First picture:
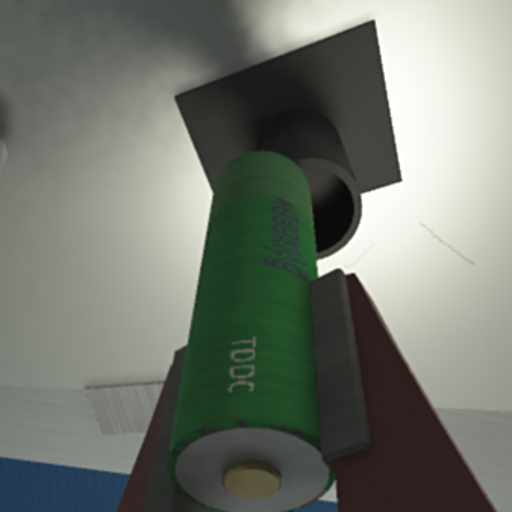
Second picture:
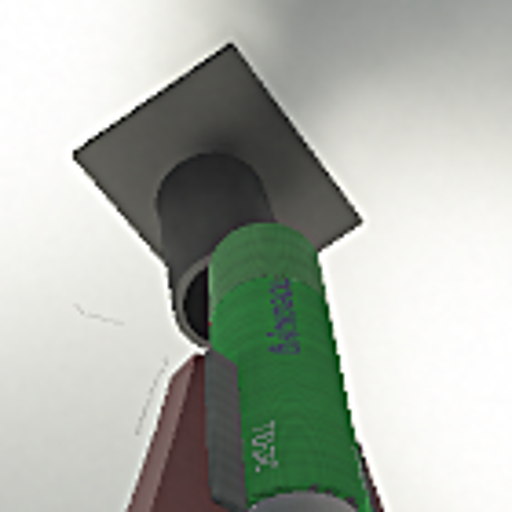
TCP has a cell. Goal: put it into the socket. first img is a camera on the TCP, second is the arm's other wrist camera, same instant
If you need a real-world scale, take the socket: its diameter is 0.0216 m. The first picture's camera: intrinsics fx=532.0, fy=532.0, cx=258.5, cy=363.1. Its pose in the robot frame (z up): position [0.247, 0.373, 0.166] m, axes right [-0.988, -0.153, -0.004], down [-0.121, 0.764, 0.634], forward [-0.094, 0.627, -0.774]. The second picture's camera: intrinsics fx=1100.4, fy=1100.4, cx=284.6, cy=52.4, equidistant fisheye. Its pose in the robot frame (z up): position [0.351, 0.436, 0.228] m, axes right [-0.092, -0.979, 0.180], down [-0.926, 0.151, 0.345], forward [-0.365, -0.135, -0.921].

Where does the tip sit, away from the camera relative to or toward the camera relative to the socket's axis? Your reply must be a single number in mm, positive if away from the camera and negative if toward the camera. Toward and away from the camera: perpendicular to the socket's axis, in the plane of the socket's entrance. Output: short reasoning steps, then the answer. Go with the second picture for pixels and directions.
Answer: The second picture: tip at (264, 269), socket at (236, 302)
The first picture: tip at (261, 198), socket at (308, 213)
Let g be the gap along the axis, d the offset away from the second picture's camera, and s the offset to the right in the second picture
s ≈ 6.9 mm
In the second picture it looks -4.7 mm out along the axis: 0.56 g + 0.83 d - 0.02 s = -4.7
In the first picture it looks -9.4 mm across the axis (right is positive): 0.97 d + 0.24 s = -9.4
Solving: g = 8.7 mm, d = -11.4 mm
Final answer: -11.4
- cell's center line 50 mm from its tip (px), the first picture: (256, 361)
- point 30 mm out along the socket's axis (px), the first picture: (319, 277)
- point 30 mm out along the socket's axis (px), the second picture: (261, 394)
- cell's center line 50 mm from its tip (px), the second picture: (285, 446)
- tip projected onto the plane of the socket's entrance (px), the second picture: (257, 246)
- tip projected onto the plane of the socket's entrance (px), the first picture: (261, 183)

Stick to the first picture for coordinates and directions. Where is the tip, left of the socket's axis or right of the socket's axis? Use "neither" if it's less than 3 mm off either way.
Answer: left

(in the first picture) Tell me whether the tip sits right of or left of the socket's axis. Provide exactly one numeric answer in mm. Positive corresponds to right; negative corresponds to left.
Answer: -10.3

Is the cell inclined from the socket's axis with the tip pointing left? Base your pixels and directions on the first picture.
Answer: no

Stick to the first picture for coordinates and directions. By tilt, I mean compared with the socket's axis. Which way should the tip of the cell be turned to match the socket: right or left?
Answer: Left
